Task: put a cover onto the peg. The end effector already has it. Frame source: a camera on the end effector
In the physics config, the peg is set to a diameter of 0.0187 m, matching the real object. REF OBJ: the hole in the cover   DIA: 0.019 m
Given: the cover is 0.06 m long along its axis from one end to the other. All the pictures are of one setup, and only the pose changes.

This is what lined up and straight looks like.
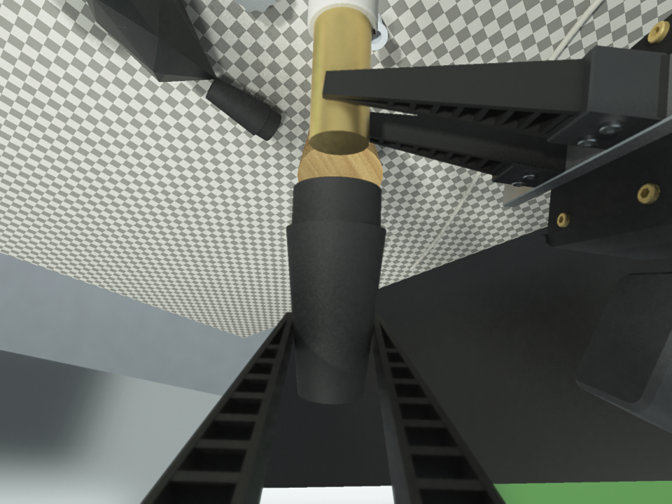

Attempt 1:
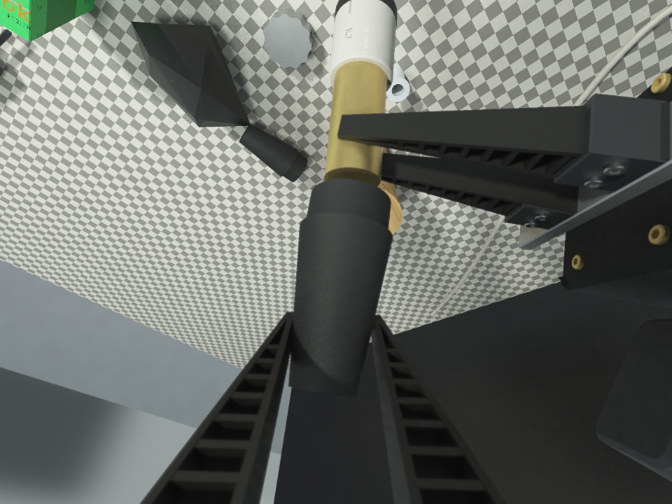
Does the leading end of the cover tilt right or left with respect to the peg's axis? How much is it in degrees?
3° right

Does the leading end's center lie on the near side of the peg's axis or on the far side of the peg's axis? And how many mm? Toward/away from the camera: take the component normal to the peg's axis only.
3 mm to the far side
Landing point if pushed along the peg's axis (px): (352, 184)
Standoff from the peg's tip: 6 mm

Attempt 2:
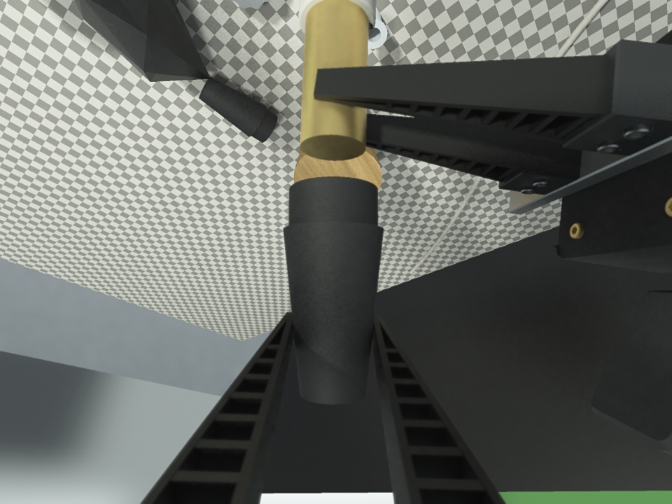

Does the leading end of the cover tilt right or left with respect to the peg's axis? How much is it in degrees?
2° left

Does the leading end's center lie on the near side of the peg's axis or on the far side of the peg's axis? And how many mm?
9 mm to the far side
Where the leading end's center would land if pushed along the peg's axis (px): (334, 159)
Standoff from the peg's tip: 9 mm

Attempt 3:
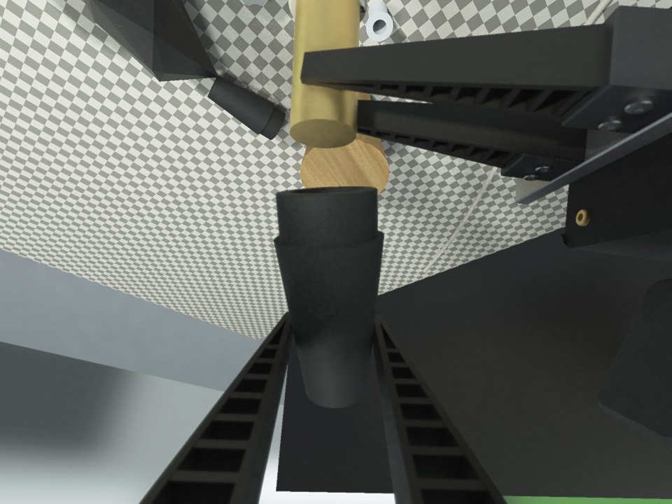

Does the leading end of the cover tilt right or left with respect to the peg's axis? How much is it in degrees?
5° left

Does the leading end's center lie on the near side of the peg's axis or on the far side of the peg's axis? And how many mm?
3 mm to the near side
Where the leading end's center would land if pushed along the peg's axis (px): (328, 130)
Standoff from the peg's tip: 16 mm

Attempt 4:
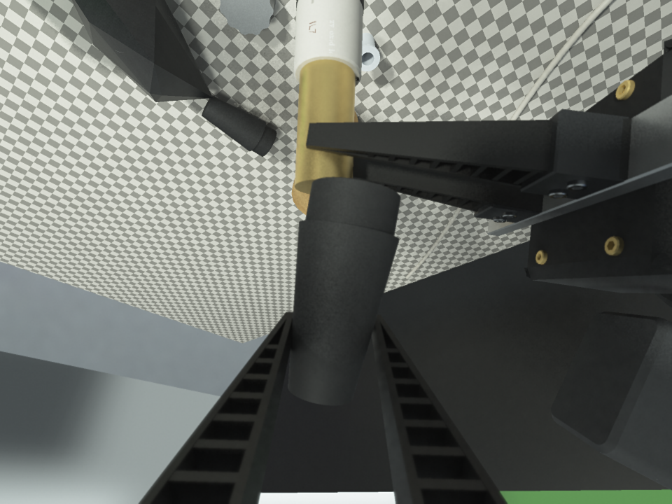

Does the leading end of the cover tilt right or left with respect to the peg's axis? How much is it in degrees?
8° right

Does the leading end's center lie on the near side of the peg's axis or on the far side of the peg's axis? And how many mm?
7 mm to the near side
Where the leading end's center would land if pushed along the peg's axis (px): (356, 182)
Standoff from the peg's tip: 3 mm

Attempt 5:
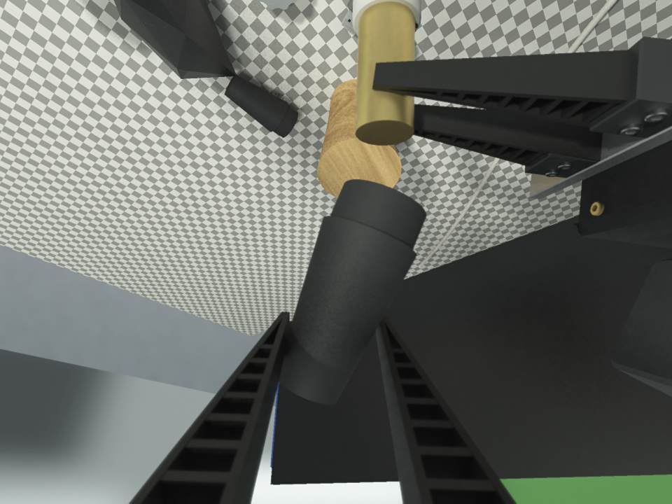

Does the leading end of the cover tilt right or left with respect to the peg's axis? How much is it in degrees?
21° right

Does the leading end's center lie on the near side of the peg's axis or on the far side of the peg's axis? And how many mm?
3 mm to the near side
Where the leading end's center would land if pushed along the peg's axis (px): (385, 129)
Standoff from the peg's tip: 23 mm

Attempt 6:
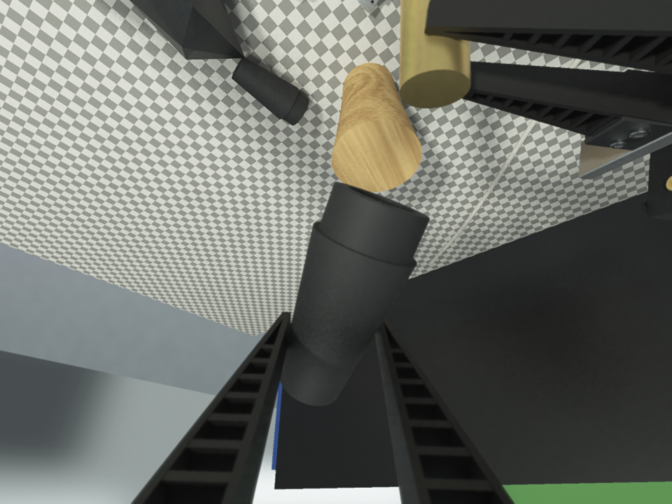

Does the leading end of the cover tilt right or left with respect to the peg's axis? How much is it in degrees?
22° right
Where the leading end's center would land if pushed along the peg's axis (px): (384, 90)
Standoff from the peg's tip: 30 mm

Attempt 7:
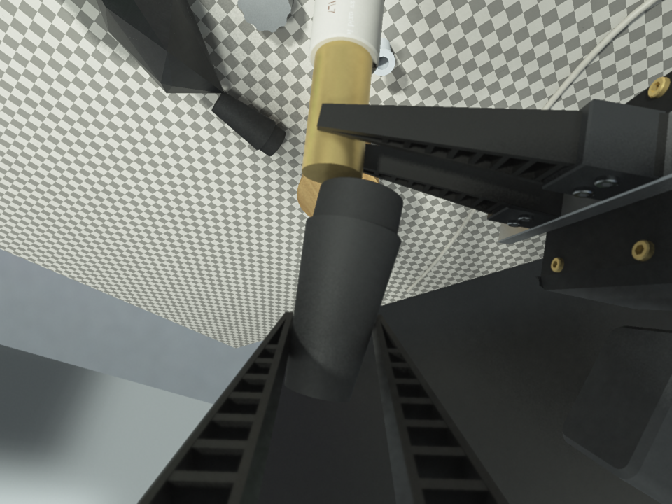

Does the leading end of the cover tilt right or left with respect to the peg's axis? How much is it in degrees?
7° right

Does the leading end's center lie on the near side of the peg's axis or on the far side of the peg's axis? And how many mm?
5 mm to the far side
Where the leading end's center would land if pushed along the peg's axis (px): (362, 183)
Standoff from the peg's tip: 4 mm
